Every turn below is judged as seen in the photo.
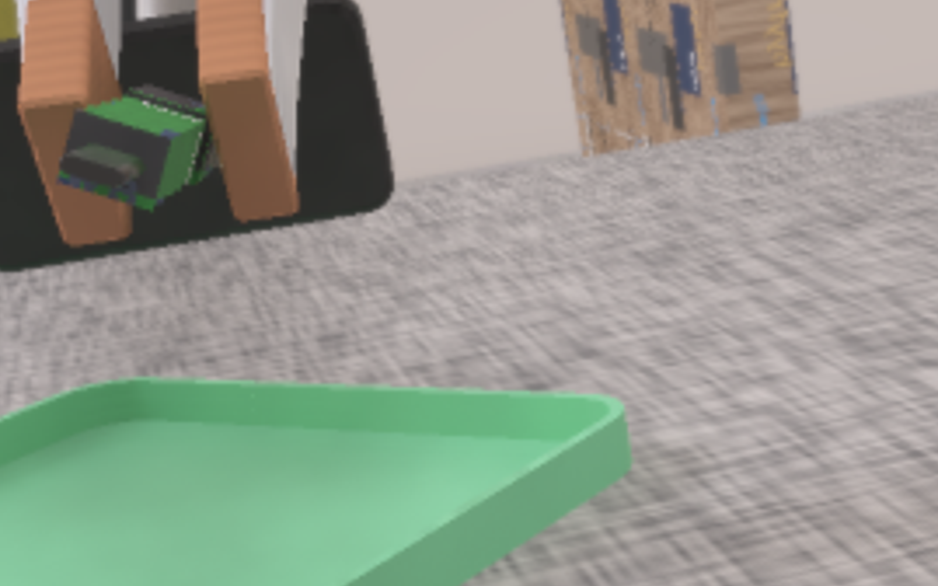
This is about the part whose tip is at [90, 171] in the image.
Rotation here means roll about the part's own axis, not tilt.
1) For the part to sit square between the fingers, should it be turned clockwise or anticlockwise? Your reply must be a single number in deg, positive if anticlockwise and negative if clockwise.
26
